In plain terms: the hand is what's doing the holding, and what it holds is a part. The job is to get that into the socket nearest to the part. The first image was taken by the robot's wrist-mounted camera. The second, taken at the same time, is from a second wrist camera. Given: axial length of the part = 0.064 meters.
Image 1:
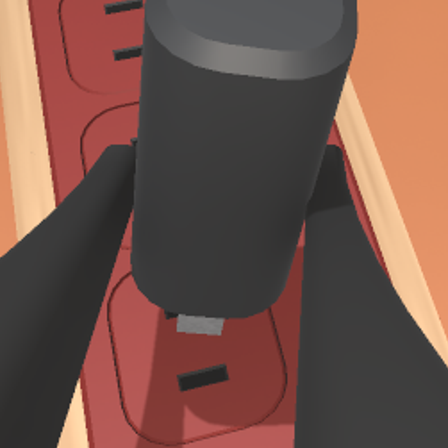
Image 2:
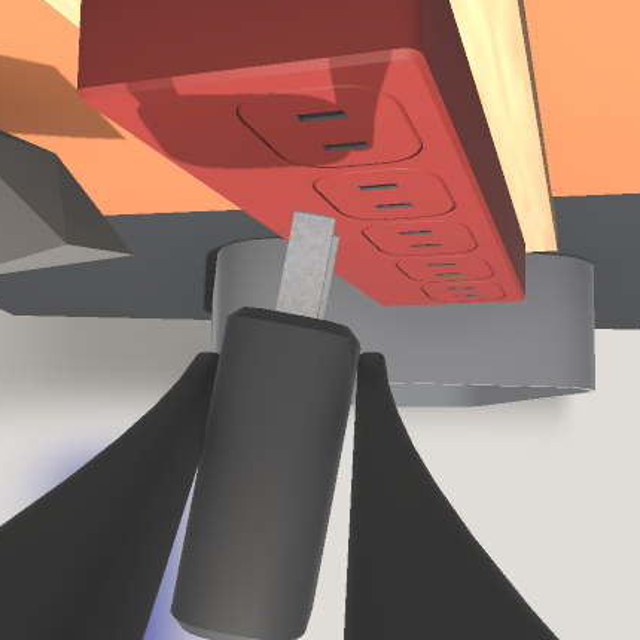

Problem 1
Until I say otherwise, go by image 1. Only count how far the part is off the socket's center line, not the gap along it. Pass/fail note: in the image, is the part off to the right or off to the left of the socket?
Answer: Off to the right
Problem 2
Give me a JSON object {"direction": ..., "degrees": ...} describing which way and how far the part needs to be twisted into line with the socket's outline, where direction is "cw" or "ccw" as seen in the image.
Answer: {"direction": "ccw", "degrees": 15}
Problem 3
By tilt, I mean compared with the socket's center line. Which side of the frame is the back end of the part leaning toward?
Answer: Right
